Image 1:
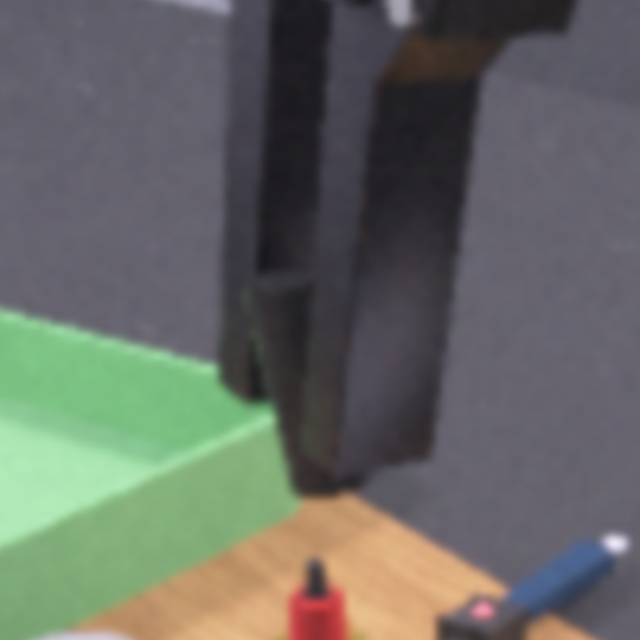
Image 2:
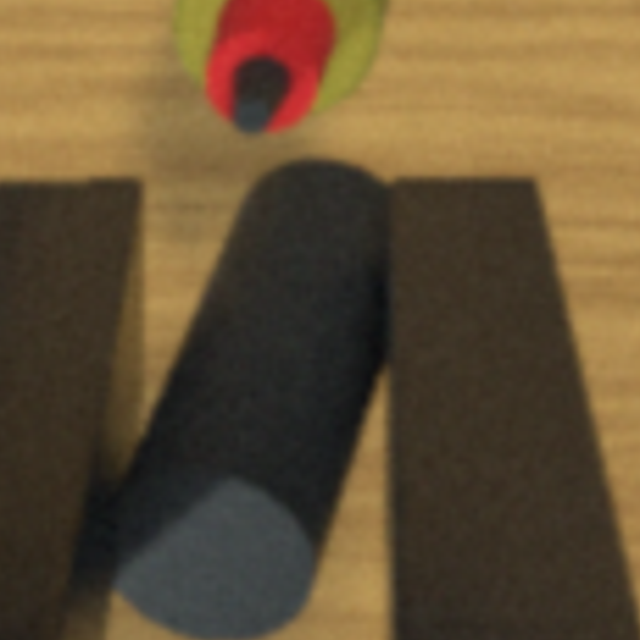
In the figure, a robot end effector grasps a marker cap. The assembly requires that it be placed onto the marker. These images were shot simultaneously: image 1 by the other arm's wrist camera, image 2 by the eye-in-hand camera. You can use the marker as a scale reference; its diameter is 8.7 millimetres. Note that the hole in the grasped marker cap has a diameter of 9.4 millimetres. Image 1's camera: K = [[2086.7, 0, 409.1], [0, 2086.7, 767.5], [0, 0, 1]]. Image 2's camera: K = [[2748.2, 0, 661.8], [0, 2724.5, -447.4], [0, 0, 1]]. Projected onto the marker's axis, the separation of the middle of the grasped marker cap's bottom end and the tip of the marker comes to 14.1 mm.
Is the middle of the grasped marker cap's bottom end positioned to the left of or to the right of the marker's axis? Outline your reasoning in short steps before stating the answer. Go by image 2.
Leading end at (329, 232), marker at (251, 118)
Gap along the axis ≈ 14.1 mm
Pushed straight on, it lands at (352, 124)
Its miss has a component of 99.4 px right
Scale that way ≈ 14.9 px/mm
Offset = 99.4 / 14.9 = 6.7 mm
Answer: Right

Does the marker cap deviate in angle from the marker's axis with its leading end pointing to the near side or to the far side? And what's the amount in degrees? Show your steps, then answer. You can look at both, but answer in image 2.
If it were straight, the marker cap would be seen about 31° from end-on
It's seen about 39° from end-on
Its tail end leans 39 - 31 = 8° to the far side, so its leading end points to the near side
Answer: 8 degrees to the near side
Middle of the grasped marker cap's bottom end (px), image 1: (333, 484)
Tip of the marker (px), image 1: (314, 561)
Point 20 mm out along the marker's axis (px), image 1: (306, 426)
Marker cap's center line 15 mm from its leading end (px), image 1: (309, 377)
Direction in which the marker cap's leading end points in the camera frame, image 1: [0.19, 0.86, 0.47]
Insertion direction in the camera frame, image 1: [0.03, 0.86, 0.51]
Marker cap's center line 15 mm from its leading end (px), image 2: (270, 391)
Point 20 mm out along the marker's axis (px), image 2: (205, 277)
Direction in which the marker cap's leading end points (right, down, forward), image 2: [0.12, -0.38, 0.92]
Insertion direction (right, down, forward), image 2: [-0.01, -0.28, 0.96]
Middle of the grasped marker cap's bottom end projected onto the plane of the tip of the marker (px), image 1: (338, 579)

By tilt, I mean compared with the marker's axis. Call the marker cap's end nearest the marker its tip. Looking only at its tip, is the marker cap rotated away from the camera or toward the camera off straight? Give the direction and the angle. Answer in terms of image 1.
Toward the camera, 3°

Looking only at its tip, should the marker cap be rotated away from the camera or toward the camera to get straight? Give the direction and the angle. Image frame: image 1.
Away from the camera, 3°
